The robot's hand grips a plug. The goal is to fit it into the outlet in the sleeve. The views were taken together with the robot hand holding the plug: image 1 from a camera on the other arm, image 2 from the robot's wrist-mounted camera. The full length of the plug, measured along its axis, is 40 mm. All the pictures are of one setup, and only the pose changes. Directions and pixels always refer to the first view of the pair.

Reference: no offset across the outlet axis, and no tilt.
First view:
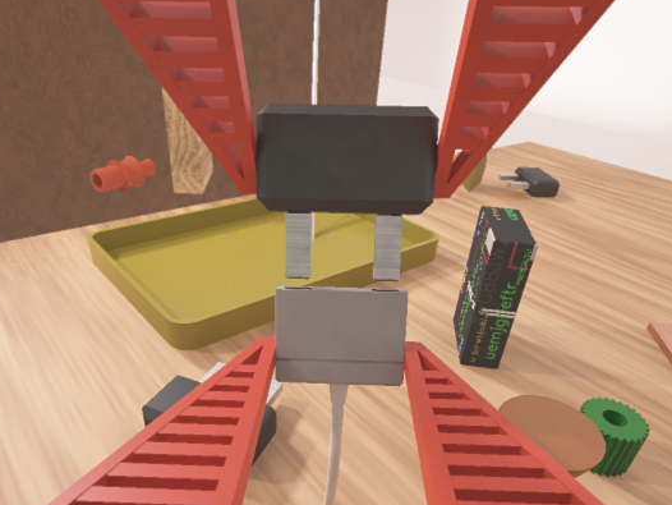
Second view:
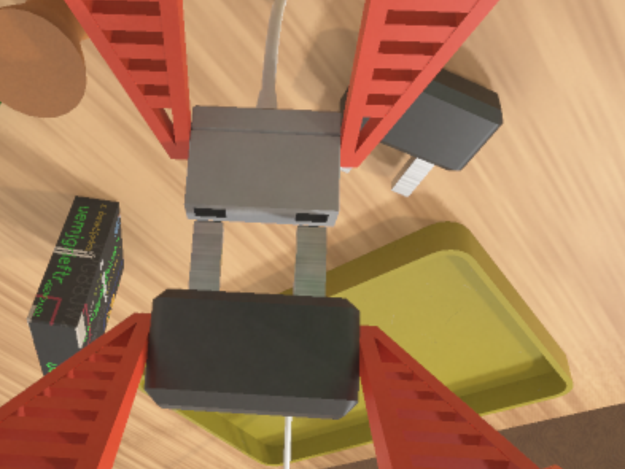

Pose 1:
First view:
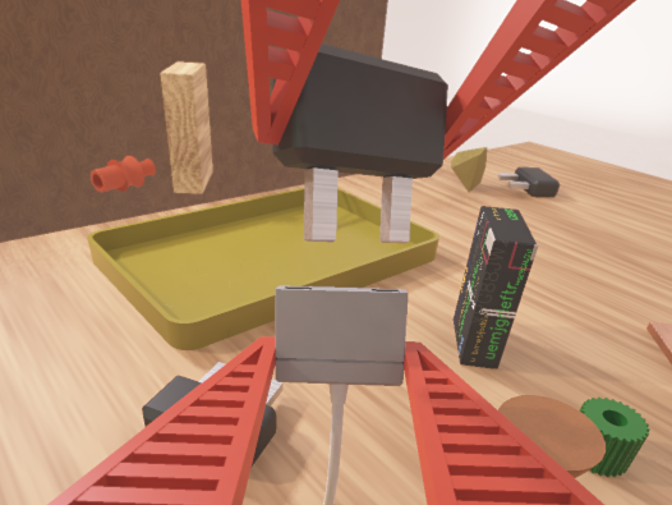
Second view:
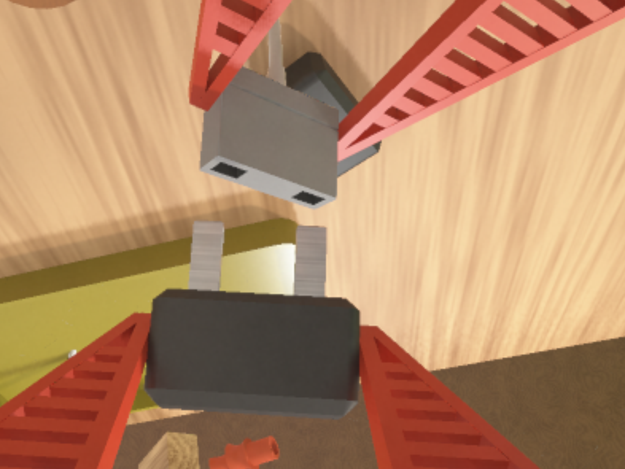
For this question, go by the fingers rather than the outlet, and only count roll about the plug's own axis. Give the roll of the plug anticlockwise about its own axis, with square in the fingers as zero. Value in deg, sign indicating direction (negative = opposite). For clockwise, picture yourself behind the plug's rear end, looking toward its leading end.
0.0

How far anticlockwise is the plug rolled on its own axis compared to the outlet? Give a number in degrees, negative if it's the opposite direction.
33.3

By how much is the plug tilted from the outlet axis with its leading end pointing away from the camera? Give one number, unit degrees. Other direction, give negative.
0.0

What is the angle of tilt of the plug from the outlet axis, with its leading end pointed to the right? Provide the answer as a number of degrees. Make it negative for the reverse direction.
0.0

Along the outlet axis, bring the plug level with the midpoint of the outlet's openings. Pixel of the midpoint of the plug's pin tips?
[356, 290]

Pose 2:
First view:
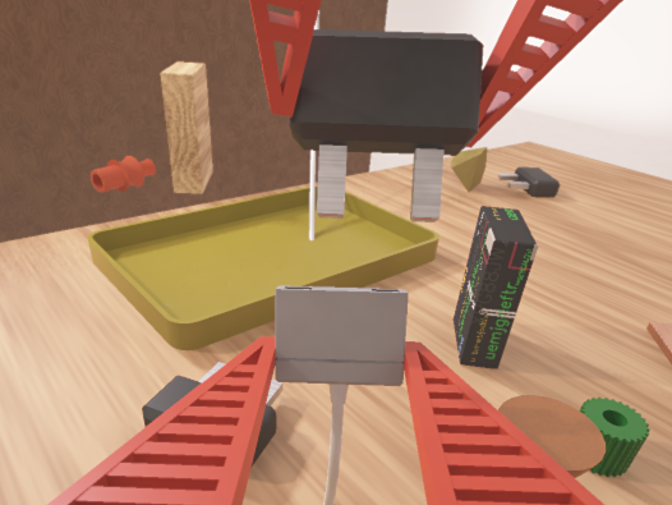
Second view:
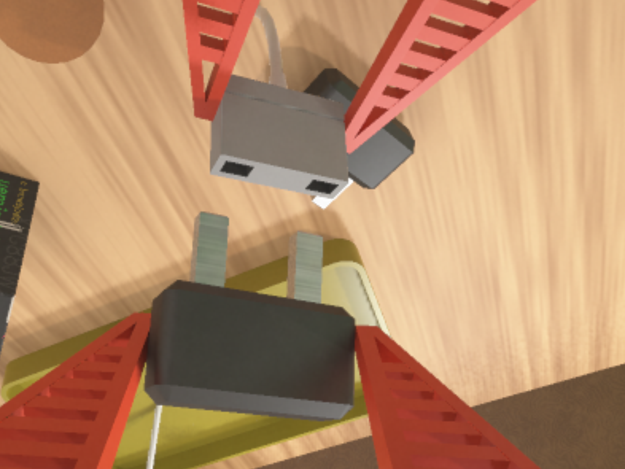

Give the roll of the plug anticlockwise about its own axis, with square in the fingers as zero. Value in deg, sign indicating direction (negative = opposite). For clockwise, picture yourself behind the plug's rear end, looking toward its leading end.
-21.6

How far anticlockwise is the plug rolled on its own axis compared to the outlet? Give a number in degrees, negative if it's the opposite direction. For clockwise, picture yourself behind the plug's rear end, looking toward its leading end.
-0.5

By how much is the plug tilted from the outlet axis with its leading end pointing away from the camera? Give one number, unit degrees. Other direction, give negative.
-7.4

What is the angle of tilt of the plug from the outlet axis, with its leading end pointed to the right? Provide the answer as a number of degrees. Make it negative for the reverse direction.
-0.8

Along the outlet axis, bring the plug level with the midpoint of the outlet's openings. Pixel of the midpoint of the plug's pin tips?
[373, 292]
